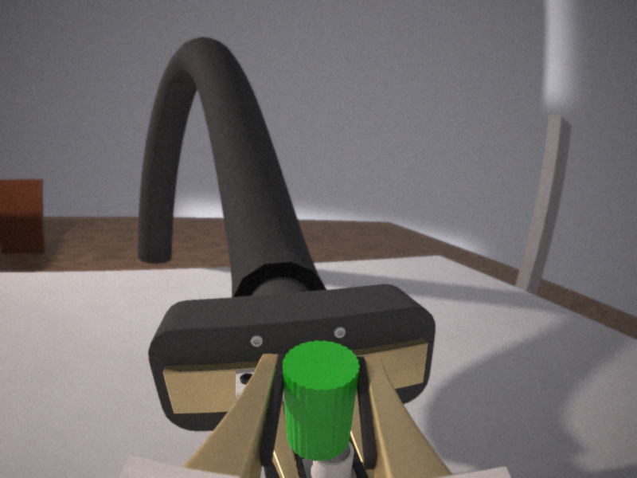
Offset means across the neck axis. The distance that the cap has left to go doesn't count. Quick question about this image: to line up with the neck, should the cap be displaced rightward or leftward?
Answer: It should be displaced rightward.
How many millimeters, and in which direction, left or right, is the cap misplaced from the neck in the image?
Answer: 4 mm, left
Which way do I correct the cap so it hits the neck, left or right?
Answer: right
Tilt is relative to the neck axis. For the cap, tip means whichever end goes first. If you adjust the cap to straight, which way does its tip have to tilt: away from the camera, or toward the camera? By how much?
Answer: Toward the camera, 2.9 degrees
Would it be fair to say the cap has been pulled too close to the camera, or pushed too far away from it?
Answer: pushed
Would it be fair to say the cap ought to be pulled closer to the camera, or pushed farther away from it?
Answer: pulled
